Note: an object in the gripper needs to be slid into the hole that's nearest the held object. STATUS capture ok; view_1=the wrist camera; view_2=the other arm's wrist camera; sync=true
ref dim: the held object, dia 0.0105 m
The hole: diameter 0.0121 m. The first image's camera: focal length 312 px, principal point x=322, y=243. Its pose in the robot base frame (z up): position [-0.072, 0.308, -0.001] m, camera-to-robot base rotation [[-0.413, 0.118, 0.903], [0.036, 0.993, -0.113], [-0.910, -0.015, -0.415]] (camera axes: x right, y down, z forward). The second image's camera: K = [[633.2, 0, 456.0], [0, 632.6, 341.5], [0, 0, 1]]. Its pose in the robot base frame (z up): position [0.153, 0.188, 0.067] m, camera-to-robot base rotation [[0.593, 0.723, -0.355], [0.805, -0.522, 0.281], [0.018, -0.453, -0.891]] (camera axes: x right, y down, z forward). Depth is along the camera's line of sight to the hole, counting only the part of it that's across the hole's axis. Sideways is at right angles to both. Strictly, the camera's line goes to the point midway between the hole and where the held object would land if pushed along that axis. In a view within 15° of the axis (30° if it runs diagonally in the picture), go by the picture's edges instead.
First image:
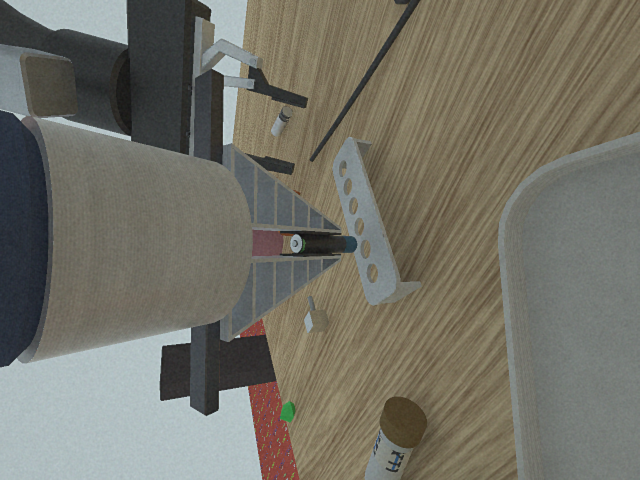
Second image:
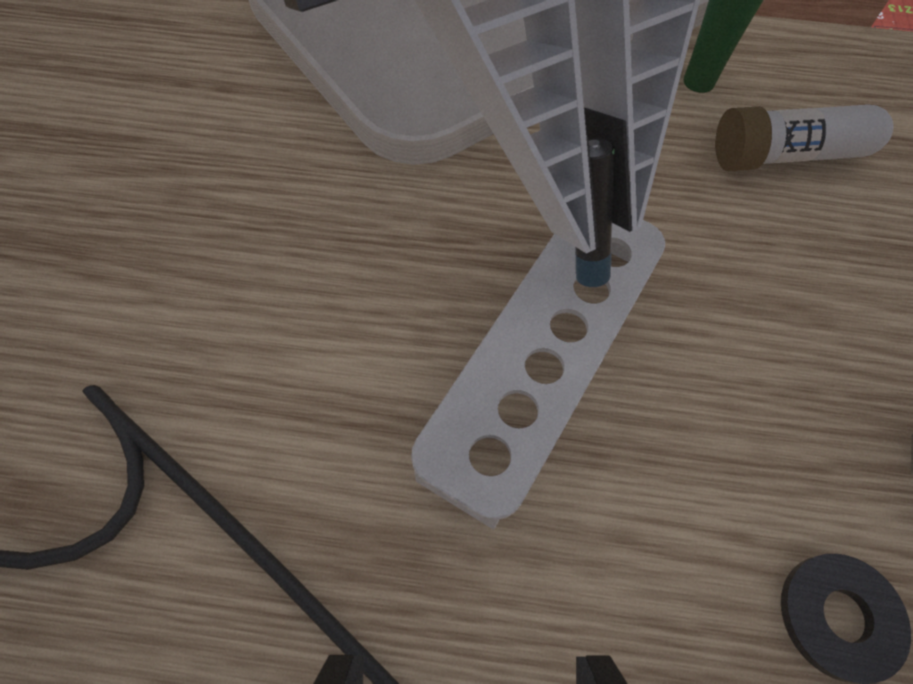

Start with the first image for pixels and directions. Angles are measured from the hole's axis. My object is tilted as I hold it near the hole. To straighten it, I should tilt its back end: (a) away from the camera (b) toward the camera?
a
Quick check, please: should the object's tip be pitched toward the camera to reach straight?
Yes
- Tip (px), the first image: x=351, y=244
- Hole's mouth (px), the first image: x=365, y=249
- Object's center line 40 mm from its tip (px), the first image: x=301, y=243
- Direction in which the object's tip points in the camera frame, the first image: [0.71, 0.01, 0.70]
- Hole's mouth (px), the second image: x=592, y=287
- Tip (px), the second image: x=593, y=277
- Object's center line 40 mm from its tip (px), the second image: x=593, y=161
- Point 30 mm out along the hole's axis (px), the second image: x=614, y=231
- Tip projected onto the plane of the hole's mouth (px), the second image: x=586, y=293
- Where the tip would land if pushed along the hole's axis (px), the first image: x=364, y=244
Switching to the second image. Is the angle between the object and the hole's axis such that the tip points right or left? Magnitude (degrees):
Right, 15.8°
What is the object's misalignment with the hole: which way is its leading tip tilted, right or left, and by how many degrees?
Right, 15.8 degrees
